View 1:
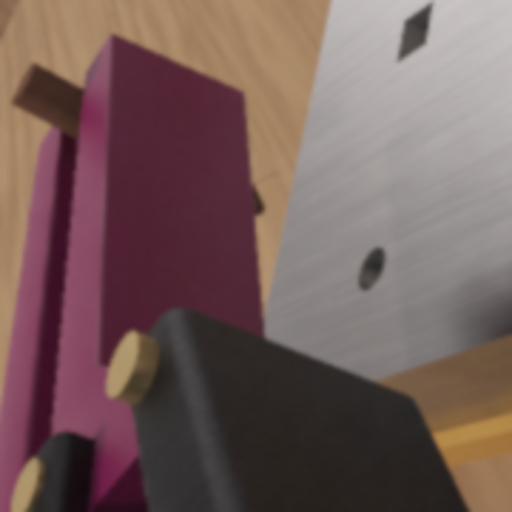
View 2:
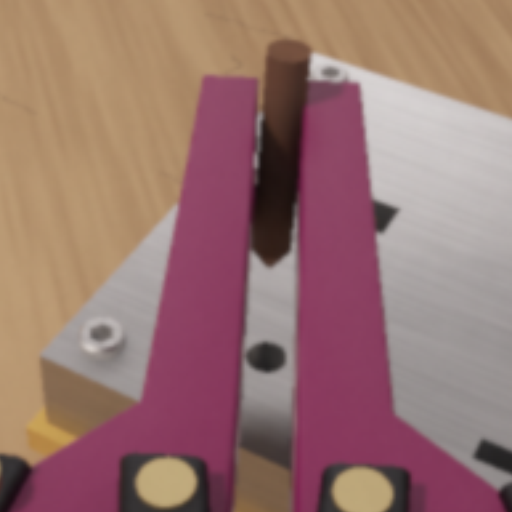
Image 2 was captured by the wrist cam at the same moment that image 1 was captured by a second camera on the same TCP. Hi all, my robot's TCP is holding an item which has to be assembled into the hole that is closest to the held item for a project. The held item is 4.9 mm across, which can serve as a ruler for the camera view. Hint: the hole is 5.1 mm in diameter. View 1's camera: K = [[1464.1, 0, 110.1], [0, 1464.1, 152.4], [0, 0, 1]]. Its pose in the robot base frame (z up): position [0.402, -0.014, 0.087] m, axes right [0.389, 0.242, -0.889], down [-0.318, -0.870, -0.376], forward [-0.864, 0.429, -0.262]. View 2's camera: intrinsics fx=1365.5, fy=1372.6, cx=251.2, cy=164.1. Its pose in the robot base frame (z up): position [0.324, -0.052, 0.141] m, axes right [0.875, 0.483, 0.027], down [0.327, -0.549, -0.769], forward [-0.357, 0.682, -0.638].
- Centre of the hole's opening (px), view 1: [371, 269]
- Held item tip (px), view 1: [262, 211]
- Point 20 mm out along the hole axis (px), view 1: [208, 200]
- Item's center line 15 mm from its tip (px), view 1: [140, 146]
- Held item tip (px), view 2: [269, 265]
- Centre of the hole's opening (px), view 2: [266, 357]
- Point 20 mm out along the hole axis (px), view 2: [272, 236]
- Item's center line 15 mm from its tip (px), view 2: [279, 159]
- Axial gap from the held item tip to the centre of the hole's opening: 13.3 mm
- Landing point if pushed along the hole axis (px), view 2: [265, 343]
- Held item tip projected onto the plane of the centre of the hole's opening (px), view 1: [368, 255]

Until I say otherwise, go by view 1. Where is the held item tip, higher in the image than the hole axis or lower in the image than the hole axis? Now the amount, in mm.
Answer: 1.2 mm higher

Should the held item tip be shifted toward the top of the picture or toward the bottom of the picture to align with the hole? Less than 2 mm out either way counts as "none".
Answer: none

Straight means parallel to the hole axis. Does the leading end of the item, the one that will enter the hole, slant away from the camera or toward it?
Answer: toward

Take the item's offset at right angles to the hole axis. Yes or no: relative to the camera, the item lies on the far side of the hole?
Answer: Yes

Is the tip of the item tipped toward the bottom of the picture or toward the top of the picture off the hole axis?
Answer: Down

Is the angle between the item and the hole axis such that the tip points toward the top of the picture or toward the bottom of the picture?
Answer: Down

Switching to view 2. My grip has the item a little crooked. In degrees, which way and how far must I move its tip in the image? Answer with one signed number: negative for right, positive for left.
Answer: -2°
